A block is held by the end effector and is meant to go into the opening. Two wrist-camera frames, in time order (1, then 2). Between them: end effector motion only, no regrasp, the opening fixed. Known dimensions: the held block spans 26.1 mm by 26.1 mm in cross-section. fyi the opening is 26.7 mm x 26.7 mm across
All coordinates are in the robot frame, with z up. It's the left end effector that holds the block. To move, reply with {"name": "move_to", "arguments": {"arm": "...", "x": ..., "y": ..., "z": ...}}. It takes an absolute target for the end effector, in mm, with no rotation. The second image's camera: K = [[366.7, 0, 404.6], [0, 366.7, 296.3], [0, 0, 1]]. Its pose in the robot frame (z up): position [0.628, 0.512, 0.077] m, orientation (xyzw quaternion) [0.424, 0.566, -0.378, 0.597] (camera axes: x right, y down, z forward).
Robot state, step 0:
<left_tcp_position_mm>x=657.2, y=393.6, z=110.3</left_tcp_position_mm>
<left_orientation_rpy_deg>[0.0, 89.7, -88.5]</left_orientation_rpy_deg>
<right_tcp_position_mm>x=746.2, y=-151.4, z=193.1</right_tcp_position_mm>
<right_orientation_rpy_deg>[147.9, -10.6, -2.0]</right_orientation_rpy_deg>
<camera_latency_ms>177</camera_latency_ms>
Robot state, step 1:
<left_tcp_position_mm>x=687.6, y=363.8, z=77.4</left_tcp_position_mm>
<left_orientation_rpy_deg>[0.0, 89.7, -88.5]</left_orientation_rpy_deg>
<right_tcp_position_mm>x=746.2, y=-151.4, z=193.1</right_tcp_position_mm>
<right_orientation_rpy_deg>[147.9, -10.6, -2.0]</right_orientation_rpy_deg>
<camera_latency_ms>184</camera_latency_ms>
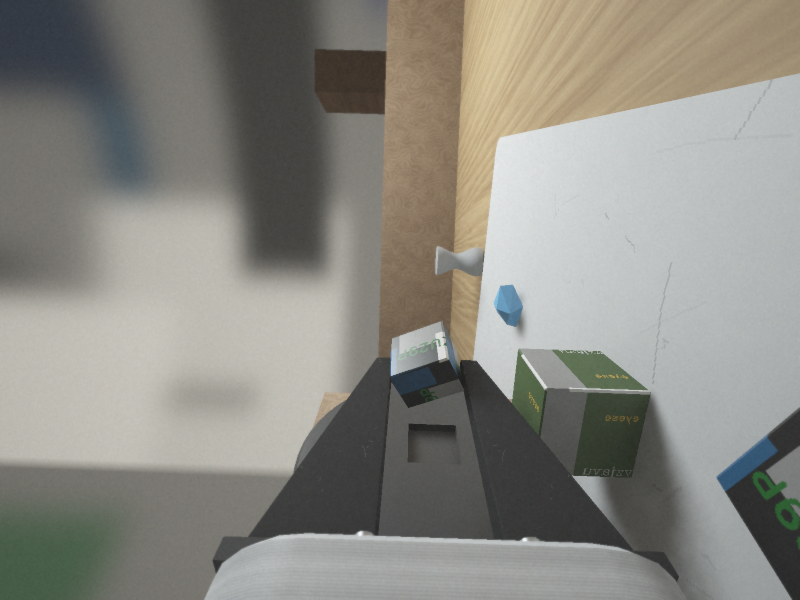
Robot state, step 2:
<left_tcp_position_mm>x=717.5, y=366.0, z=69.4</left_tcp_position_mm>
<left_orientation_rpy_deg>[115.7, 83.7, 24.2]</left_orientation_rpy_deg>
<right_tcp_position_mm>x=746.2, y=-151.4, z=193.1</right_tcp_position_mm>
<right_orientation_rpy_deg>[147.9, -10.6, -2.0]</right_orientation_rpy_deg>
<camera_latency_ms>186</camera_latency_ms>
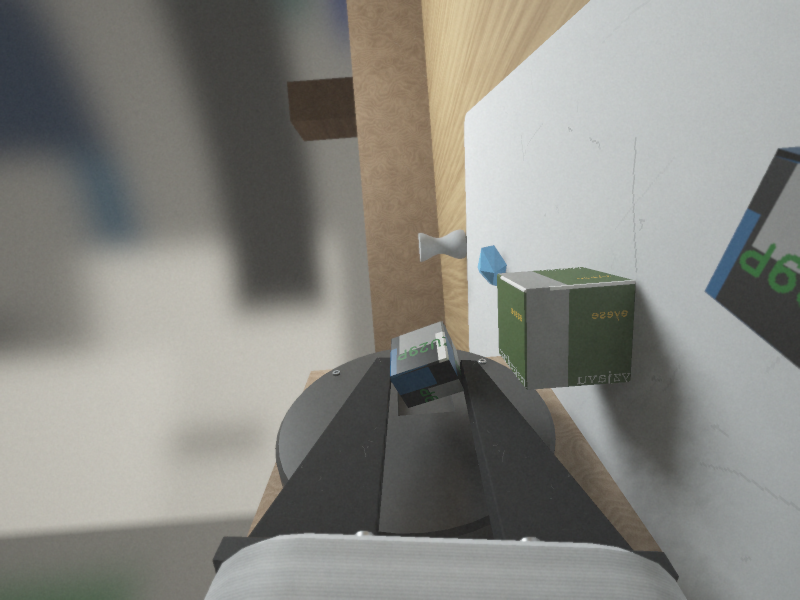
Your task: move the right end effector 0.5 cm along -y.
{"name": "move_to", "arguments": {"arm": "right", "x": 746.2, "y": -156.4, "z": 193.1}}
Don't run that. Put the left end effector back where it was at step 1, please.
{"name": "move_to", "arguments": {"arm": "left", "x": 687.6, "y": 363.8, "z": 77.4}}
